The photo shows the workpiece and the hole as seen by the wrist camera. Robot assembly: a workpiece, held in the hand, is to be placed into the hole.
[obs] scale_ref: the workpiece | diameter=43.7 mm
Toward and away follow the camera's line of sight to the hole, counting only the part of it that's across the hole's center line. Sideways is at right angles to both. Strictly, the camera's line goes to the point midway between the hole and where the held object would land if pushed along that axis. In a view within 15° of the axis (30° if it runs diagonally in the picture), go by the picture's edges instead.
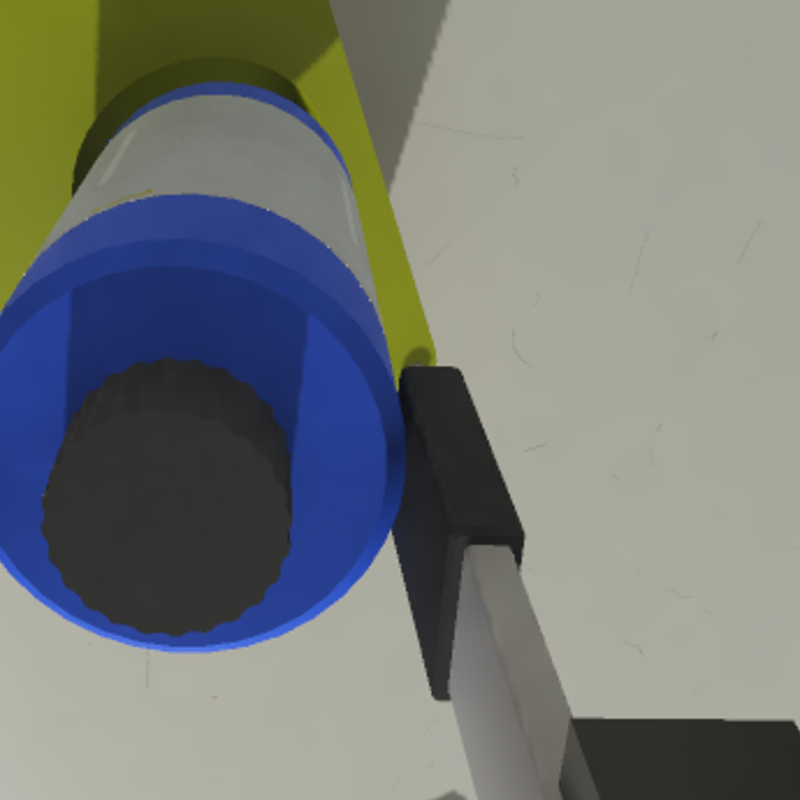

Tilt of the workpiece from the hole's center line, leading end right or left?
right
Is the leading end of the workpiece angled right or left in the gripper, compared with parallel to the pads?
right
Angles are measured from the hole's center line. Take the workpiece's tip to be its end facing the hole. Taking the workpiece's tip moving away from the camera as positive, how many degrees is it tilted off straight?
18.0°
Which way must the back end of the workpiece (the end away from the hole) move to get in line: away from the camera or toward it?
Away from the camera
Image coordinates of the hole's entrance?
(203, 183)
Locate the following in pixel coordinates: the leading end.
(220, 211)
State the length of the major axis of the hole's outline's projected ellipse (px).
265
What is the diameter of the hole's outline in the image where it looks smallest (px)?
232
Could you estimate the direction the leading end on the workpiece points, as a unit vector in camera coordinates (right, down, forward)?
[0.10, -0.28, 0.95]
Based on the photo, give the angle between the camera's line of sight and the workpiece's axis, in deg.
14.8
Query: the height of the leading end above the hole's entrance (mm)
10
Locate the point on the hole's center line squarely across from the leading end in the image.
(216, 207)
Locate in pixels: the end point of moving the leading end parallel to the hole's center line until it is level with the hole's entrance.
(207, 186)
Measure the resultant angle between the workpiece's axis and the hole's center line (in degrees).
20.1
